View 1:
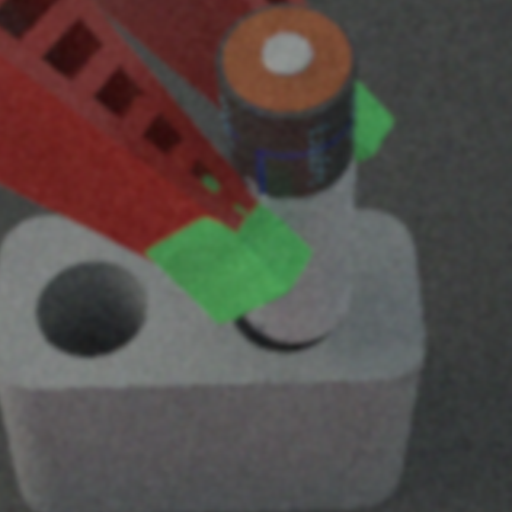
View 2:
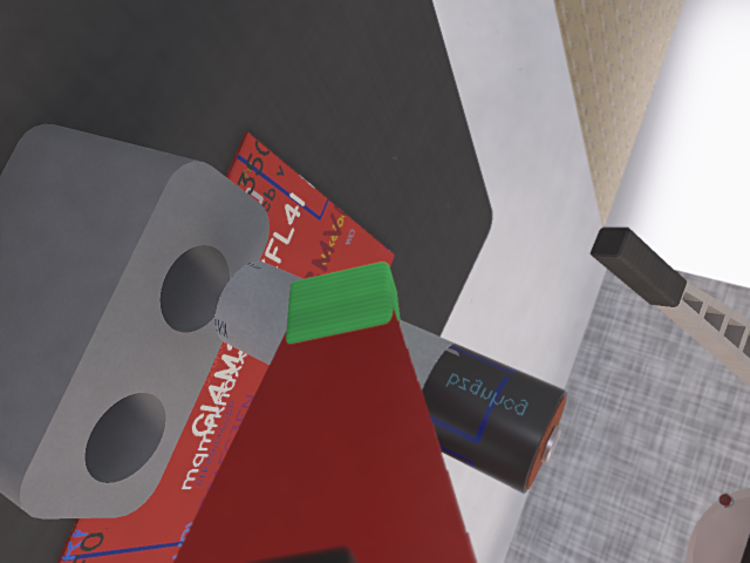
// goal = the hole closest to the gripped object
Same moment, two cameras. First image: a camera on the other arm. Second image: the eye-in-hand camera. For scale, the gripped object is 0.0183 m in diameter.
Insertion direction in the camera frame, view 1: [-0.03, 0.68, 0.73]
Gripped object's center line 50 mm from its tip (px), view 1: (289, 122)
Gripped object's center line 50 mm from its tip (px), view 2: (464, 404)
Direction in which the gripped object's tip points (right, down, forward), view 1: [0.02, 0.62, 0.79]
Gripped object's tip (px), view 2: (245, 302)
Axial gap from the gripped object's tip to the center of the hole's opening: 10.0 mm
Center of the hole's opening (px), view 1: (284, 303)
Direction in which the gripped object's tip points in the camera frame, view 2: [-0.85, -0.34, 0.40]
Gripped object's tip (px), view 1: (295, 291)

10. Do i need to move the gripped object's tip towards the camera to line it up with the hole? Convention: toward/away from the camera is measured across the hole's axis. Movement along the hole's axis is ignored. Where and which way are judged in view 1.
No
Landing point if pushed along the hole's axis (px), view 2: (210, 289)
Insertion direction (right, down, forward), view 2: [-0.84, -0.27, 0.47]
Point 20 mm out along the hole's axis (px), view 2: (269, 317)

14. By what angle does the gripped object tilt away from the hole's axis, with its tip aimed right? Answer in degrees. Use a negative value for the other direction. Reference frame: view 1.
3
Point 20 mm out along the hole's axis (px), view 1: (287, 237)
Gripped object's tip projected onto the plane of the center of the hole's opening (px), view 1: (293, 323)

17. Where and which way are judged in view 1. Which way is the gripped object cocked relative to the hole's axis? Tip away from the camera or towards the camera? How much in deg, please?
Away, 5 degrees

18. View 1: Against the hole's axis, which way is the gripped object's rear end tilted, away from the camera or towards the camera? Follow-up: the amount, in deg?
Towards, 5 degrees
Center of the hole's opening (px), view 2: (196, 289)

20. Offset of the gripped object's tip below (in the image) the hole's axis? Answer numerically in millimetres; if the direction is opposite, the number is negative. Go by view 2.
-1.1

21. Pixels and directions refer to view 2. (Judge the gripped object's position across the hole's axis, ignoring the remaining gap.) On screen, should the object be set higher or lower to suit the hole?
lower

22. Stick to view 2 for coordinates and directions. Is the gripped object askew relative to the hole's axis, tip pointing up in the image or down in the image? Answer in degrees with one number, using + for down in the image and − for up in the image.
-3
